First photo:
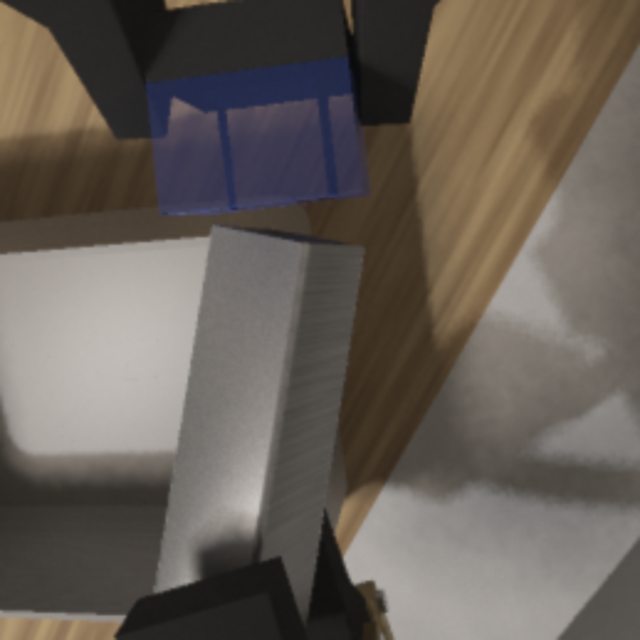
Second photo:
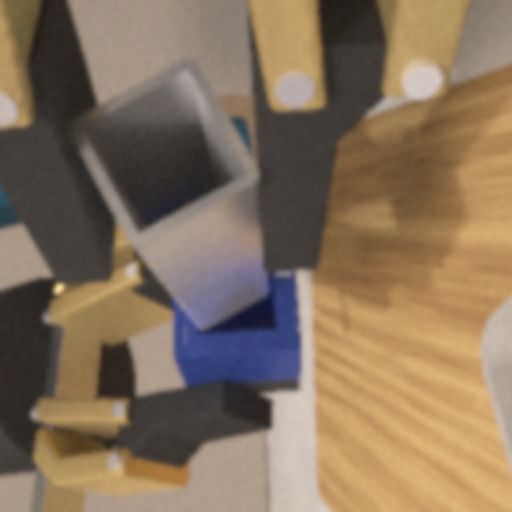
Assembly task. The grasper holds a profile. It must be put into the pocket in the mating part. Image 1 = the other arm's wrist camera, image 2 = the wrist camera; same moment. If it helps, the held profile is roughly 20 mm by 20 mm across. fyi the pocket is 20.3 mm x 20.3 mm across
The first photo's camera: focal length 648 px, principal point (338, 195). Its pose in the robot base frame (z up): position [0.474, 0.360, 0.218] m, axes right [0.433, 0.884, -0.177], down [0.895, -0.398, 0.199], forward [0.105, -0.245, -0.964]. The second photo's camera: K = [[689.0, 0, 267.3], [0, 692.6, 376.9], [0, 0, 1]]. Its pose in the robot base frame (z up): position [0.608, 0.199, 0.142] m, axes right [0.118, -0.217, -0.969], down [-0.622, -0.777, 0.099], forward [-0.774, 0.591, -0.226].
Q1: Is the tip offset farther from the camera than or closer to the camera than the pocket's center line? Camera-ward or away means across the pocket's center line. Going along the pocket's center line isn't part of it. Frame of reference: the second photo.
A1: farther
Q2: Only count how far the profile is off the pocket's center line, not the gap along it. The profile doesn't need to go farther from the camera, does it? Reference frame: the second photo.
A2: No, it doesn't.
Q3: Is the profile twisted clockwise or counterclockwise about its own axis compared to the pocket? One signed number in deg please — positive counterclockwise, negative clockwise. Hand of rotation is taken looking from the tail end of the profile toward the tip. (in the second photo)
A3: +26
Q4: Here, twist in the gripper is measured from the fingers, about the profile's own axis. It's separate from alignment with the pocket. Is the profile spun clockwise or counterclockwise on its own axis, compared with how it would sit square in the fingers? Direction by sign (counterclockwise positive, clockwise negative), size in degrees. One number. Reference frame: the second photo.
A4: +26
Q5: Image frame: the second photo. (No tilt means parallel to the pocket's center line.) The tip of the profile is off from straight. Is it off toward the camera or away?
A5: away
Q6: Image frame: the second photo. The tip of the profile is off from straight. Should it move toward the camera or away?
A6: toward
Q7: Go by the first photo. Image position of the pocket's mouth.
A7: (278, 204)
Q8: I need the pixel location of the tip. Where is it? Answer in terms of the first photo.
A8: (290, 236)
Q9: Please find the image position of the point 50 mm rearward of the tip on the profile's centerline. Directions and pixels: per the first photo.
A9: (245, 523)
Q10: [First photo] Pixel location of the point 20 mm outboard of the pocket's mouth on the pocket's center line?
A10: (290, 315)
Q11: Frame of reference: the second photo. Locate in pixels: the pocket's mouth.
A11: (235, 295)
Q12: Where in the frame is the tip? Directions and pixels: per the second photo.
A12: (216, 277)
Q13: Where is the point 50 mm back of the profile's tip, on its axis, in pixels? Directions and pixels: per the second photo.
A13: (190, 215)
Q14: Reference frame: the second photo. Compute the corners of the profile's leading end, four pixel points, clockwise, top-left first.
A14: (162, 262), (232, 223), (270, 292), (200, 331)
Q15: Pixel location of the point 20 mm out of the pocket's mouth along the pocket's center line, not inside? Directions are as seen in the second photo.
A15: (229, 256)
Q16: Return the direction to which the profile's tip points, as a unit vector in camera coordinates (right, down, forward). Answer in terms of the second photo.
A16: [0.02, 0.07, 1.00]
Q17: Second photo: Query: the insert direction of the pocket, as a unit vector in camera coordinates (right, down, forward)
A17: [0.03, 0.34, 0.94]
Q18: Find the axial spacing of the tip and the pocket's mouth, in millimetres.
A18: 6 mm
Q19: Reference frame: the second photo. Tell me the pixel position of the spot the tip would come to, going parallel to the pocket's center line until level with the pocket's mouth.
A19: (218, 288)
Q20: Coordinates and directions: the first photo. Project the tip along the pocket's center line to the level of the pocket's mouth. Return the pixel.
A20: (287, 202)
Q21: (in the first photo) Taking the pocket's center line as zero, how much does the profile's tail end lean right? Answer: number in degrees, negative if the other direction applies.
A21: -15
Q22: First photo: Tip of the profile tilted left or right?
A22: Right
